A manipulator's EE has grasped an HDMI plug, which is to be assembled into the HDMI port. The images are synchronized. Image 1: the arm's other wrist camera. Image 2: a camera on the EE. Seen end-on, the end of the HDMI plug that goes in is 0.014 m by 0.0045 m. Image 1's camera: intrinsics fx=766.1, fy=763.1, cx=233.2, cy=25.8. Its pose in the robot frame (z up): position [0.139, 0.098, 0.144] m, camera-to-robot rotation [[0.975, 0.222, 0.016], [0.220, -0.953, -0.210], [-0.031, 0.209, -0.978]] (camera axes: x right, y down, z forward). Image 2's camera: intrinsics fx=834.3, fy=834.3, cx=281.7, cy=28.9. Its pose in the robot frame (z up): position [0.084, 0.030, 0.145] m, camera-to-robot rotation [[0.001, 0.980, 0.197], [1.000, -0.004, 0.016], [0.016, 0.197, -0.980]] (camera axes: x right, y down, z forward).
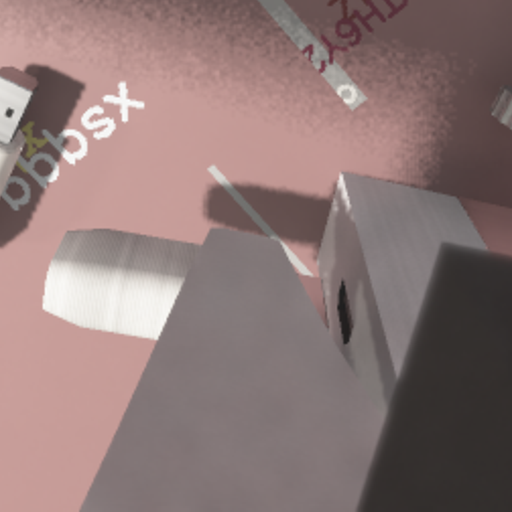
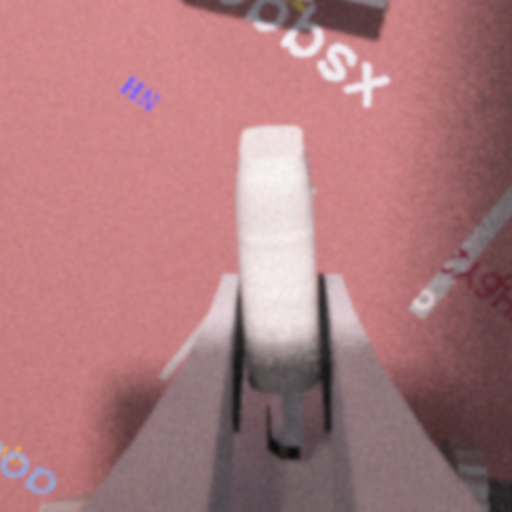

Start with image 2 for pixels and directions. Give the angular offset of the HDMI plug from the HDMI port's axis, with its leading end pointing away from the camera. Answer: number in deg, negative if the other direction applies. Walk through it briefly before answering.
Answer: If it were straight, the HDMI plug would be seen about 54° from end-on
It's seen about 54° from end-on
Its back end leans 54 - 54 = 0°
Answer: 0

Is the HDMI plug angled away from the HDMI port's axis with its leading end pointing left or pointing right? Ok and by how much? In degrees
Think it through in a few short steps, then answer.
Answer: Leading end at (287, 415)
30 mm back along its center line: (276, 227)
If it were straight, that would be at (287, 226)
The difference has a component of 11.1 px left
At about 7.07 px/mm, that's 11.1 / 7.07 = 1.6 mm
Its back end leans asin(1.6 / 30) = 3° that way, so its leading end points right
Answer: 3 degrees right

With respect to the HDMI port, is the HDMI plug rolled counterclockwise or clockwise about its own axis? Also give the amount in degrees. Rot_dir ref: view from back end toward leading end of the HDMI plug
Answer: 1 degree clockwise

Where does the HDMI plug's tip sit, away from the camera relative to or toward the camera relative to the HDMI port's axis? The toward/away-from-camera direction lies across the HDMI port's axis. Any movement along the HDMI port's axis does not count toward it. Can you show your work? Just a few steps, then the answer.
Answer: Image 2: leading end at (287, 415), HDMI port at (283, 426)
Image 1: leading end at (322, 314), HDMI port at (344, 313)
Let g be the gap along the axis, d the offset away from image 2's camera, and s the offset to the right in image 2
s ≈ 0.6 mm
In image 2 it looks 1.5 mm out along the axis: 0.8 g + 0.6 d = 1.5
In image 1 it looks 3.2 mm out along the axis: 0.97 g + 0.19 d - 0.12 s = 3.2
Solving: g = 3.9 mm, d = -2.7 mm
Answer: Toward
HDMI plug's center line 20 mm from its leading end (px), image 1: (198, 293)
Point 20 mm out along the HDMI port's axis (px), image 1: (223, 286)
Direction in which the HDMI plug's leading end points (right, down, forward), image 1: [0.99, 0.17, 0.01]
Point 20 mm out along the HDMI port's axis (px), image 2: (283, 306)
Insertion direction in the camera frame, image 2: [0.00, 0.98, 0.20]
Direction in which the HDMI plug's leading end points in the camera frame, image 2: [0.05, 0.98, 0.20]
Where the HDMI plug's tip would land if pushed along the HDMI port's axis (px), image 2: (287, 438)
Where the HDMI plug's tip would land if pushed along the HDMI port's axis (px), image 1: (347, 319)

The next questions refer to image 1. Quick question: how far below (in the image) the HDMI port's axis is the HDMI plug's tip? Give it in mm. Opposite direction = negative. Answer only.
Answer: 0.9

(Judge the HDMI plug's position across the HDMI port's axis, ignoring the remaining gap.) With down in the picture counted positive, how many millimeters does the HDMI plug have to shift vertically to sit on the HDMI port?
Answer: -0.9 mm
